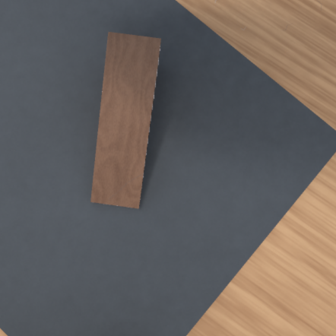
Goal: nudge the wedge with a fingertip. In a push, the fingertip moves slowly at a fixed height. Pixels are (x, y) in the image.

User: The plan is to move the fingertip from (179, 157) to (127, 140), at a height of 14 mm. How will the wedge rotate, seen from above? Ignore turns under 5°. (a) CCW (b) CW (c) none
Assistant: b
